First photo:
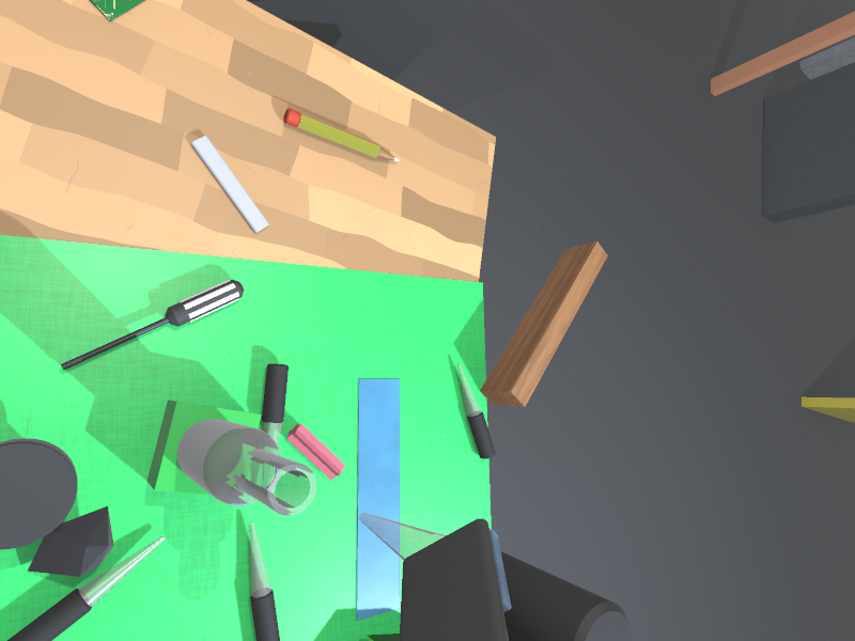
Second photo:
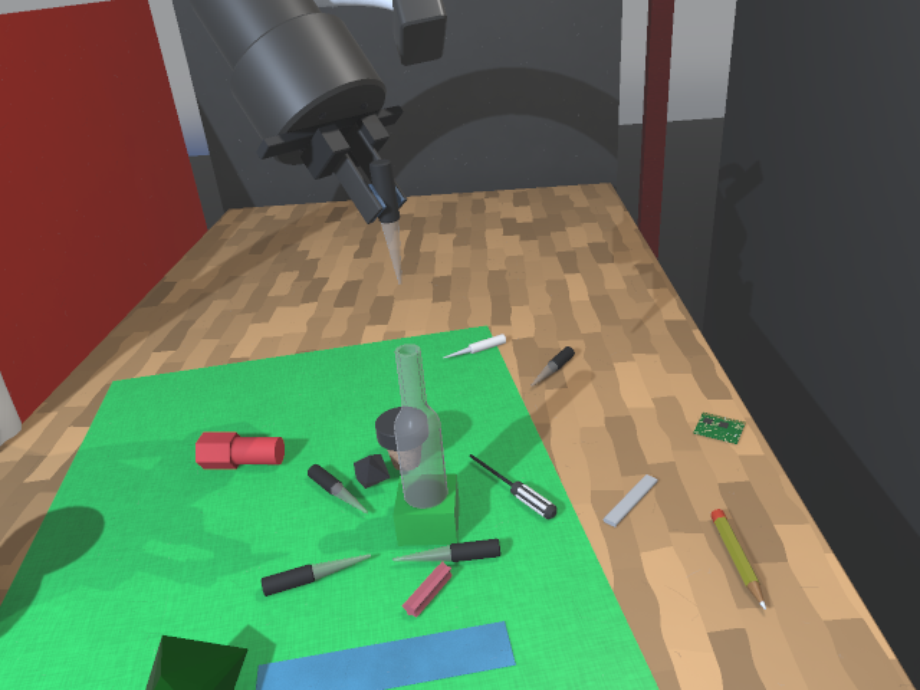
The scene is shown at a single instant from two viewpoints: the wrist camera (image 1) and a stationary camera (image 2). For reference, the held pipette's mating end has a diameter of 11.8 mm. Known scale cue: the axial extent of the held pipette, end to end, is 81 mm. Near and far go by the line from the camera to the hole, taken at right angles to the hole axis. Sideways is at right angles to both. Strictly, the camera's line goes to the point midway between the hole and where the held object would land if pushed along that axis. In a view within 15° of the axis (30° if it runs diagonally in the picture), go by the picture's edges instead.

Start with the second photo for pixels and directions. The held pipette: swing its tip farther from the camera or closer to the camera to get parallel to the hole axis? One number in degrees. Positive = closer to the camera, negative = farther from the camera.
-1
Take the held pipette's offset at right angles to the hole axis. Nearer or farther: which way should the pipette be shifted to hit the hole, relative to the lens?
Farther
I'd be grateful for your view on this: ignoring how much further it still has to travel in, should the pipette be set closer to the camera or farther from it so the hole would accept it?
farther
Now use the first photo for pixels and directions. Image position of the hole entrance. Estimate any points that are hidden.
[292, 489]
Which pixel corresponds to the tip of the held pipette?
[362, 517]
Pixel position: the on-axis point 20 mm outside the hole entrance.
[314, 499]
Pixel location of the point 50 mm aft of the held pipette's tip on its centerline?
[475, 579]
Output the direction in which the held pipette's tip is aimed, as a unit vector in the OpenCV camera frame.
[-0.55, 0.06, 0.83]
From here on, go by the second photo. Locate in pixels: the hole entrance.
[407, 350]
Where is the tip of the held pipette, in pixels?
[400, 283]
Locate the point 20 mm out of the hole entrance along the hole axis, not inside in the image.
[404, 324]
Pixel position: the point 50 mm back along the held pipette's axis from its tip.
[388, 211]
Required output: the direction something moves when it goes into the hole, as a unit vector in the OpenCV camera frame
[0.07, 0.87, 0.48]
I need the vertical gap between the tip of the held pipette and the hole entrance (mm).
51.5 mm
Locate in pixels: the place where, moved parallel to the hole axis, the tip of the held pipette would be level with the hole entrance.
[408, 350]
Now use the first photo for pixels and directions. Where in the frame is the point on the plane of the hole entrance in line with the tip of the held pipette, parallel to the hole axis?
[296, 486]
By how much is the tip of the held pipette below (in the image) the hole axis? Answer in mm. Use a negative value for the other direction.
-1.3
